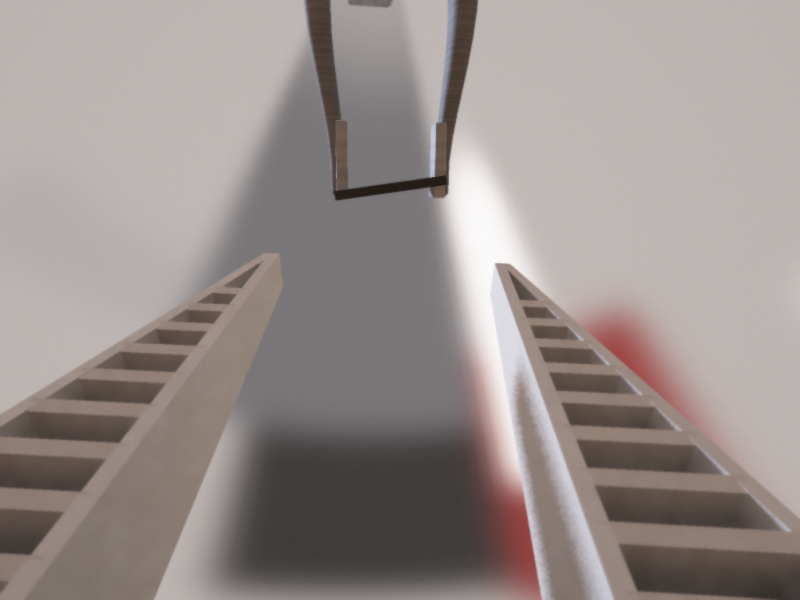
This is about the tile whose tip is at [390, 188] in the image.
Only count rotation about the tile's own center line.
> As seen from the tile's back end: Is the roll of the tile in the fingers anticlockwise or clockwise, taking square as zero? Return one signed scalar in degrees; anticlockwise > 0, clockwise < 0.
-8
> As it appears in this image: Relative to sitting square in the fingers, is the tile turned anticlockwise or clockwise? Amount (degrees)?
8° anticlockwise
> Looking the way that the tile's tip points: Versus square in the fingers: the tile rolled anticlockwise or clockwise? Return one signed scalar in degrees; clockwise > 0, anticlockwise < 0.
8
